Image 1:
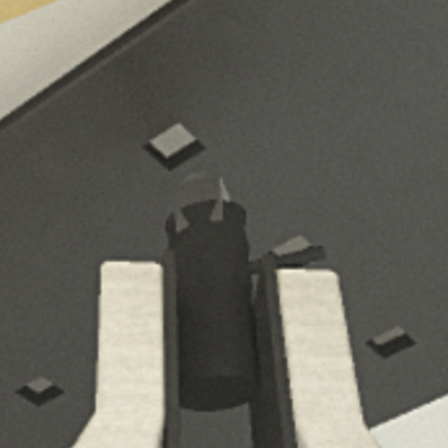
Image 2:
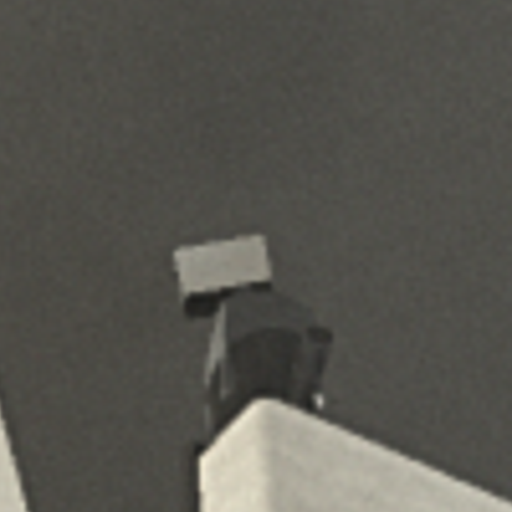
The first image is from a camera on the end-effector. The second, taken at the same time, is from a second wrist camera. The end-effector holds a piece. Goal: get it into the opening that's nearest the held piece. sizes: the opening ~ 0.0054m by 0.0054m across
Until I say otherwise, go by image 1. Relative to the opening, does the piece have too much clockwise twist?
Yes.
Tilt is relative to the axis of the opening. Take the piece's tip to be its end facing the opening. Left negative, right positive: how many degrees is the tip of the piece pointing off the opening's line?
5°
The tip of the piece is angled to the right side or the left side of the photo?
It is angled to the right side.
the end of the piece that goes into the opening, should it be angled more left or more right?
left
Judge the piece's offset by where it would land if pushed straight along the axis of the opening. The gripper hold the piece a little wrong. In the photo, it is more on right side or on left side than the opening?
Right side
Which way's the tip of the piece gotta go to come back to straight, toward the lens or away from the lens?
Toward
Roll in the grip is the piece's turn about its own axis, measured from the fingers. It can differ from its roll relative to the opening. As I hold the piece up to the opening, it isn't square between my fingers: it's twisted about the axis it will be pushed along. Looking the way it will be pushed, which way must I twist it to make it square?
Clockwise
